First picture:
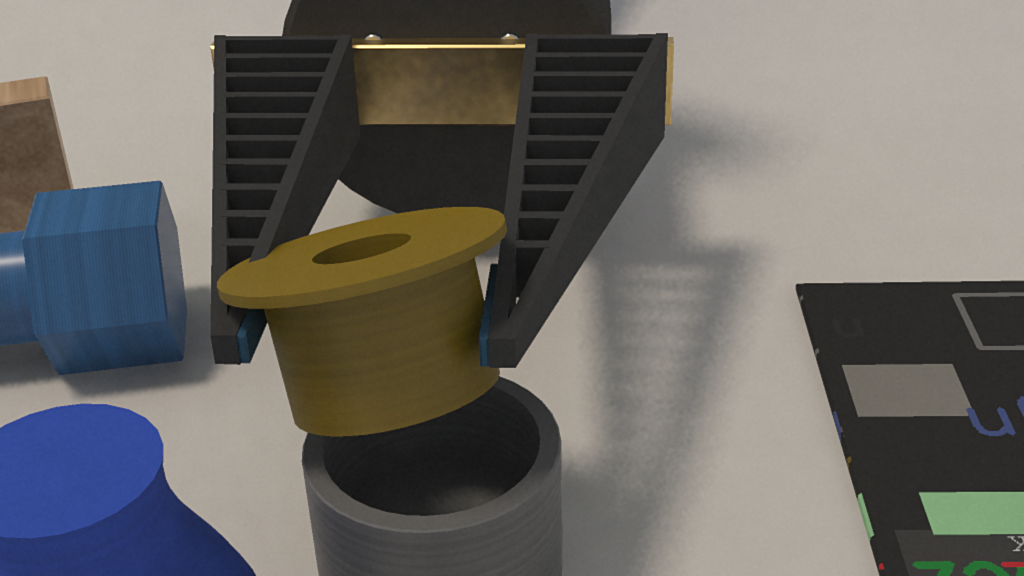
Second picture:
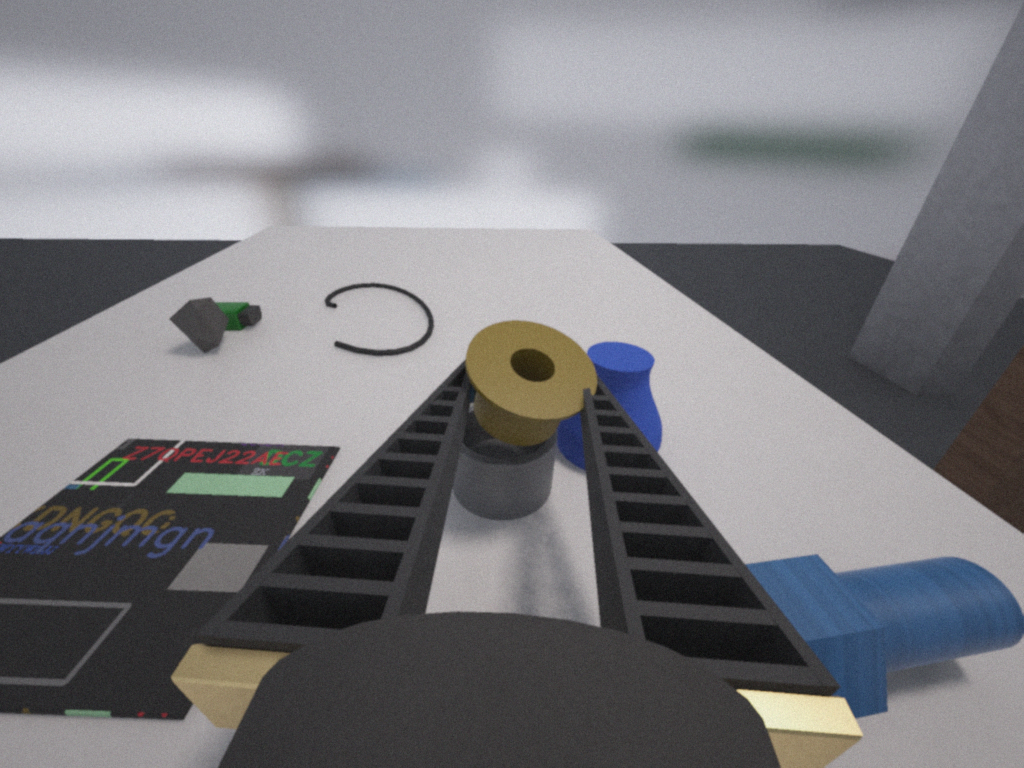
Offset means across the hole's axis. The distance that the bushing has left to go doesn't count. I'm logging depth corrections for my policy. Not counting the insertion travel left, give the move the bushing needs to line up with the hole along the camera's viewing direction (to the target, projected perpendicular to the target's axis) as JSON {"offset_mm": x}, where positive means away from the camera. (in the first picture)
{"offset_mm": -0.9}

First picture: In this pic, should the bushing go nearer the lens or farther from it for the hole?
Nearer

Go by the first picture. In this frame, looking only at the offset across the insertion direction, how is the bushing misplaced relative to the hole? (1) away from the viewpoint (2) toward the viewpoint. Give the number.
1

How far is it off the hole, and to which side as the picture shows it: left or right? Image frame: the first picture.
5.5 mm to the left

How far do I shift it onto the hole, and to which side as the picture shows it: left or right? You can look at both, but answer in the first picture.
5.5 mm to the right

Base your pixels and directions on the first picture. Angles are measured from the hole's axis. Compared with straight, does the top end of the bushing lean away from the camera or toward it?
away

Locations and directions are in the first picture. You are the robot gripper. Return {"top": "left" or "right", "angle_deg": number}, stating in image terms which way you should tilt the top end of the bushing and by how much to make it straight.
{"top": "right", "angle_deg": 8}

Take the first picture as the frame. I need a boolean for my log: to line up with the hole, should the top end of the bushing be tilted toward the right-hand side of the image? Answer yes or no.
yes

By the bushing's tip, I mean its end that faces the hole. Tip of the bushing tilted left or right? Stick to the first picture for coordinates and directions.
Right
